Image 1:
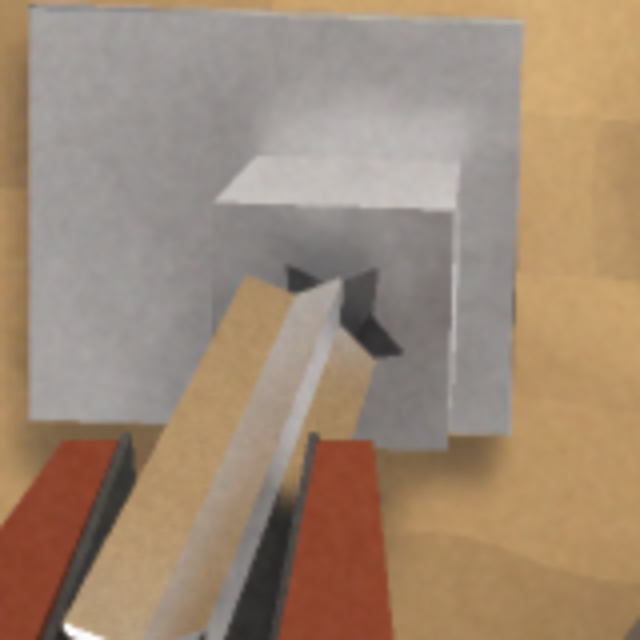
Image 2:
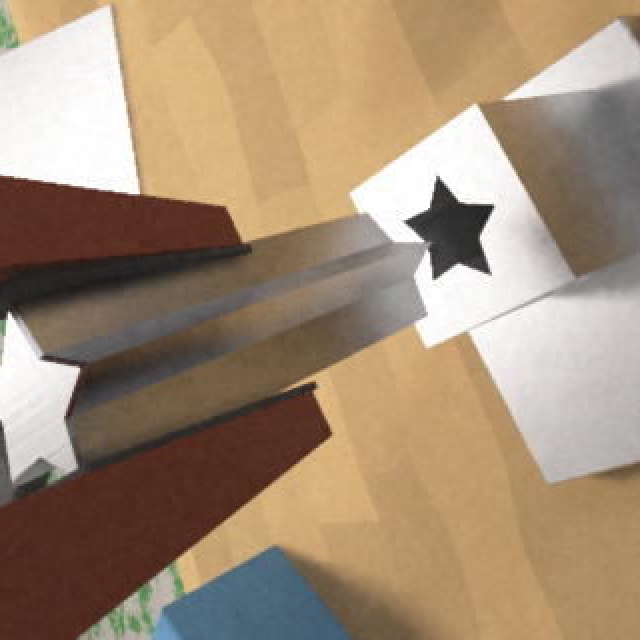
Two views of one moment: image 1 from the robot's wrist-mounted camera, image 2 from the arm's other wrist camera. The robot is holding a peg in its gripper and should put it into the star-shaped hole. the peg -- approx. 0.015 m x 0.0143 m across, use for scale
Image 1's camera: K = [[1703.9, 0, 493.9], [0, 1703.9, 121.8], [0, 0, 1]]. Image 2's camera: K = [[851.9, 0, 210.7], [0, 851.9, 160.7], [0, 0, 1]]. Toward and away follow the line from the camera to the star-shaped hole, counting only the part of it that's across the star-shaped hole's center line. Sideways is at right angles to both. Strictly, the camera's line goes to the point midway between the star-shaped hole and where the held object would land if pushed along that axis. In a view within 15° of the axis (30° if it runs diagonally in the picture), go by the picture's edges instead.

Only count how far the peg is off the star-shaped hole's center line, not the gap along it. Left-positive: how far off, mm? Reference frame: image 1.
2.8 mm
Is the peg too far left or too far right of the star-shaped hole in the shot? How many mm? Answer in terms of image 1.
Left, 2.8 mm
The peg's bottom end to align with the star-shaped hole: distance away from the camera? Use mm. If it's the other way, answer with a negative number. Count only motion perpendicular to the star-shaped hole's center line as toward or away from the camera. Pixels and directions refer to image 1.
+1.6
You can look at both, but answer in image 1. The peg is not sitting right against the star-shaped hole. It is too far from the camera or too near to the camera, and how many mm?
Too near to the camera, by 1.6 mm.
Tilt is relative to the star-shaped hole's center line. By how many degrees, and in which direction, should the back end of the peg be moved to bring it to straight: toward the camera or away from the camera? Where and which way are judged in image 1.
11.4°, toward the camera
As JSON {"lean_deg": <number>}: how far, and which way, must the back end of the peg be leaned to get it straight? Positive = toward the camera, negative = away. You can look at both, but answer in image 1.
{"lean_deg": 11.4}
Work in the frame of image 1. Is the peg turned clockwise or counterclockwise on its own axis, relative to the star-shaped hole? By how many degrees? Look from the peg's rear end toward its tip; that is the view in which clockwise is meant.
1.9 degrees counterclockwise
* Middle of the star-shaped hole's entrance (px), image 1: x=331, y=327
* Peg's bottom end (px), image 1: x=298, y=334
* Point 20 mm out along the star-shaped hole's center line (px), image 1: x=310, y=381
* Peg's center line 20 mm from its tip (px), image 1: x=256, y=435
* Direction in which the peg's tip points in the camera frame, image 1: [0.07, -0.31, 0.95]
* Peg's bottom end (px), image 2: x=384, y=270
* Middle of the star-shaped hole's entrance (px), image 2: x=450, y=231
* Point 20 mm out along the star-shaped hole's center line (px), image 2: x=353, y=259
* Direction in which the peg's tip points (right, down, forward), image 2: [0.63, -0.08, 0.77]
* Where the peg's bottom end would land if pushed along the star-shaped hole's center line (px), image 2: x=444, y=252
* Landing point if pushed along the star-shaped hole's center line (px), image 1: x=312, y=303
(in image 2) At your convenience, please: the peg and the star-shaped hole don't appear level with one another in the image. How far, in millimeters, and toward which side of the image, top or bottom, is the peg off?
Toward the bottom, 2.5 mm
